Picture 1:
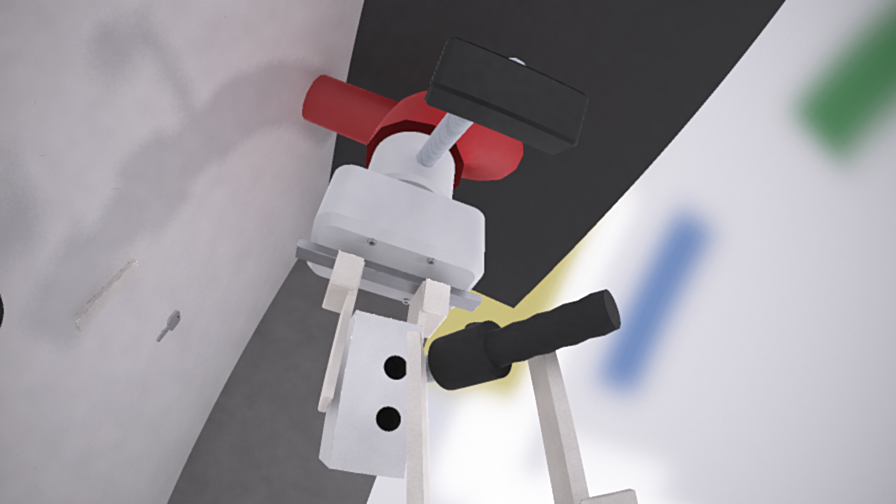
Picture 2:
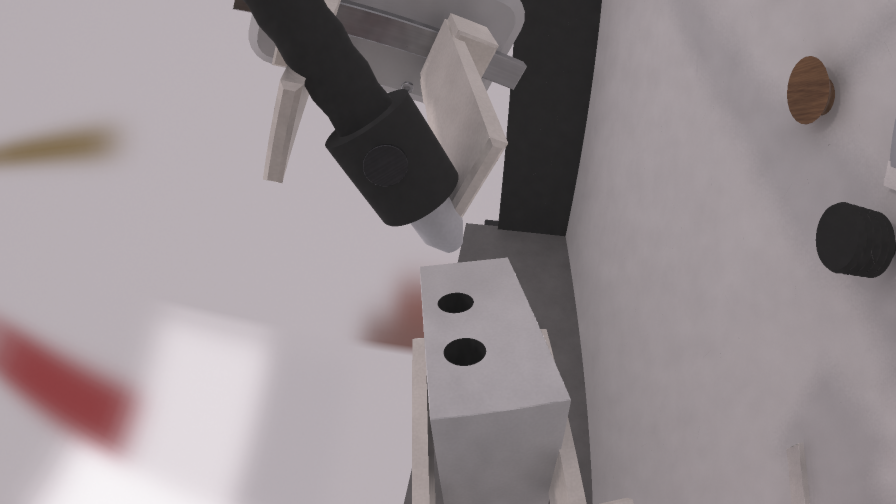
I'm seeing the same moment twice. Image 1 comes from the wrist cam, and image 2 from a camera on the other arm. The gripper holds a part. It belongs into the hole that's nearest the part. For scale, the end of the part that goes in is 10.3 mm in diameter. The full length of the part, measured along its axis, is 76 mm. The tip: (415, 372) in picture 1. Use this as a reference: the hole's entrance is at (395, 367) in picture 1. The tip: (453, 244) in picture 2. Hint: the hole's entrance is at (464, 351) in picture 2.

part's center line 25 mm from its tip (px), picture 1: (467, 357)
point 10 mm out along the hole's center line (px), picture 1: (402, 364)
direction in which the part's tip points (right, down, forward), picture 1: [-0.75, 0.38, 0.55]
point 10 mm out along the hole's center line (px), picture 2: (463, 320)
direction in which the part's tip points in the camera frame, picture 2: [0.47, 0.67, 0.57]
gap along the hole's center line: 28 mm
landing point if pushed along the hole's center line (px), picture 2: (459, 337)
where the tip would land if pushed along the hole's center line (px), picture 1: (395, 380)

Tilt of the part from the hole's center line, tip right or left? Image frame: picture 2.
right

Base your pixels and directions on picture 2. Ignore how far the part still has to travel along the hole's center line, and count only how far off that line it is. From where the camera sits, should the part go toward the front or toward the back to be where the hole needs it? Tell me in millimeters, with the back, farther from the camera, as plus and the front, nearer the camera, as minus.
-6 mm

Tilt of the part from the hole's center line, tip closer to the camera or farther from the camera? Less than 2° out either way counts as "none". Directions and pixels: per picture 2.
farther

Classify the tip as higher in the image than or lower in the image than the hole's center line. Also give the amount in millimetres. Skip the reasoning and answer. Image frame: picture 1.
5 mm lower
